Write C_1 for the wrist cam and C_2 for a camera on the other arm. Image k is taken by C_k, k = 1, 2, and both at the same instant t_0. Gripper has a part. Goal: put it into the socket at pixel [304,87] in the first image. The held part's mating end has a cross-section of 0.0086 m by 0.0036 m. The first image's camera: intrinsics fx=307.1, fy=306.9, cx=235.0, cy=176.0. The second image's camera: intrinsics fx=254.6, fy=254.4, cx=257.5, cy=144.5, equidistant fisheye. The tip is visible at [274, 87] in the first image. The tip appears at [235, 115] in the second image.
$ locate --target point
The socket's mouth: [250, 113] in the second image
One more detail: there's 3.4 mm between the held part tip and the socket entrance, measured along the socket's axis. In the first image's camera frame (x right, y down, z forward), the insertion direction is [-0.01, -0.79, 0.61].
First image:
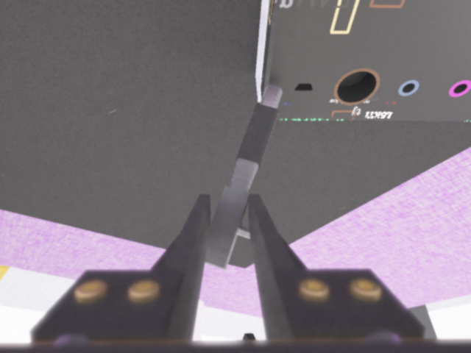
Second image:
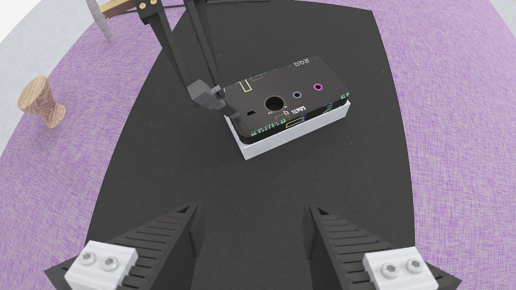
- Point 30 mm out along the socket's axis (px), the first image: [314, 129]
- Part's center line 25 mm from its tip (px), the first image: [259, 130]
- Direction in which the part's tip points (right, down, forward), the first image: [0.32, -0.89, 0.33]
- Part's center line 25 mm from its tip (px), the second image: [226, 109]
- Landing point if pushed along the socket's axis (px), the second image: [235, 117]
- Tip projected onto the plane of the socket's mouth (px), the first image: [273, 83]

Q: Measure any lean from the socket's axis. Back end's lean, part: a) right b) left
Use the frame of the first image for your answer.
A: b

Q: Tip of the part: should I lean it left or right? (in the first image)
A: Left.

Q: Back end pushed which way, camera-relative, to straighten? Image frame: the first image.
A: Toward the camera.

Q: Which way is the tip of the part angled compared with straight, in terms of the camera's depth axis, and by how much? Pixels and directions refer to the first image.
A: Toward the camera, 11°

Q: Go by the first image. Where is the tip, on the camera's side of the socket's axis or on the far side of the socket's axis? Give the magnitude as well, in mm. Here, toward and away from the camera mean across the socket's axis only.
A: Camera's side, 7 mm

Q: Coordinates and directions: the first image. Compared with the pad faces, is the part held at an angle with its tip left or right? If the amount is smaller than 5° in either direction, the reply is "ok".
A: Right

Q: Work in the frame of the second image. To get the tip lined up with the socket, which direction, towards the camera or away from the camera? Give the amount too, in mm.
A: Away, 2 mm

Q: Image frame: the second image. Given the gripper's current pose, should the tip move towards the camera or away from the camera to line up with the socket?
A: Away
